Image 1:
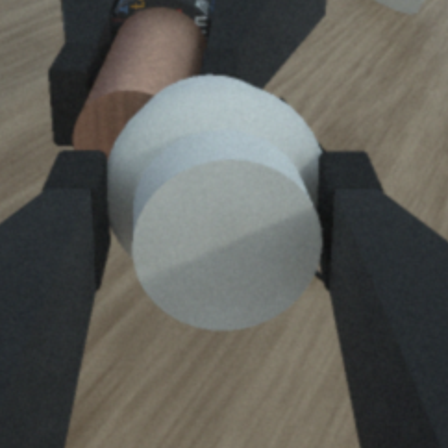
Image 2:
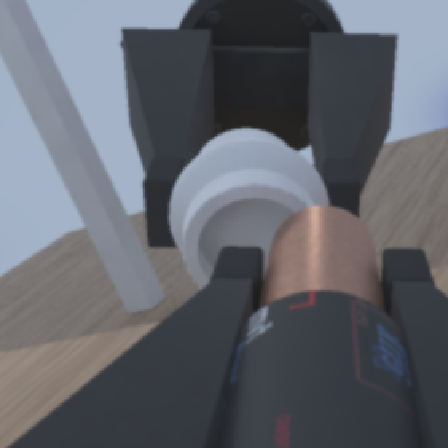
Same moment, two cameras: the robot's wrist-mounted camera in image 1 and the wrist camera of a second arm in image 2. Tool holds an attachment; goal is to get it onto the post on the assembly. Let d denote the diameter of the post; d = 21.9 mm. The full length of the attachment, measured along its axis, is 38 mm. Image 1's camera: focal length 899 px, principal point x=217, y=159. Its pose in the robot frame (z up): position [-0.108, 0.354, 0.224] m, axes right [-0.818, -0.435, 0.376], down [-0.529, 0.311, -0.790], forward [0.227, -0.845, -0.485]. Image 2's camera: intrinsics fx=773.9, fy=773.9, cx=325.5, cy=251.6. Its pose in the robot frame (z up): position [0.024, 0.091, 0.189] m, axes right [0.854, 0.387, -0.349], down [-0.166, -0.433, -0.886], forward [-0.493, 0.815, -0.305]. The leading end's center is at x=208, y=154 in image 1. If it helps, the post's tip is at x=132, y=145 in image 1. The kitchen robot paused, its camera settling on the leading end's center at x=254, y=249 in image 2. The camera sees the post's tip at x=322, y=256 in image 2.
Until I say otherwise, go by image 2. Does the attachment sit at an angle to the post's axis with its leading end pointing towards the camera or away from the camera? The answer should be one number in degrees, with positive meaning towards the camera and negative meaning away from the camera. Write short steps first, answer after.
Leading end at x=254, y=249
30 mm back along its center line: x=247, y=191
If it were straight, that would be at x=265, y=205
The difference has a component of 11.7 px towards the camera
At about 3.89 px/mm, that's 11.7 / 3.89 = 3.0 mm
Its back end leans asin(3.0 / 30) = 6° that way, so its leading end points away from the camera
Final answer: -6

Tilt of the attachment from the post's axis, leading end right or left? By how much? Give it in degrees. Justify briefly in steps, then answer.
Leading end at x=254, y=249
30 mm back along its center line: x=247, y=191
If it were straight, that would be at x=265, y=205
The difference has a component of 18.3 px left
At about 4.1 px/mm, that's 18.3 / 4.1 = 4.5 mm
Its back end leans asin(4.5 / 30) = 9° that way, so its leading end points right
Final answer: Right, 9°

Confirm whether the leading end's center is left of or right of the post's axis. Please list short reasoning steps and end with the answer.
Leading end at x=254, y=249, post at x=322, y=256
Gap along the axis ≈ 2.7 mm
Pushed straight on, it lands at x=253, y=254
Its miss has a component of 69.2 px left
Scale that way ≈ 4.85 px/mm
Offset = 69.2 / 4.85 = 14.3 mm
Final answer: Left
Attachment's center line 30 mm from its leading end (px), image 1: x=223, y=225
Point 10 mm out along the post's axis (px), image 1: x=123, y=170
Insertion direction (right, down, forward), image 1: [0.06, -0.46, 0.88]
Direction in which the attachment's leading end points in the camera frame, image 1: [-0.08, -0.36, 0.93]
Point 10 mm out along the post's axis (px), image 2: x=322, y=239
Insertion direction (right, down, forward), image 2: [0.00, 0.37, -0.93]
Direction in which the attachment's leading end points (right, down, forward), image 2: [0.13, 0.47, -0.87]
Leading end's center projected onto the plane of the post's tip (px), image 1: x=209, y=147

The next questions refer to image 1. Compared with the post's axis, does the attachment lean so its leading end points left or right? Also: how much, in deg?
Left, 6°

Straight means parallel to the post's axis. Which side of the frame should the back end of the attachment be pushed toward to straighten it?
Left
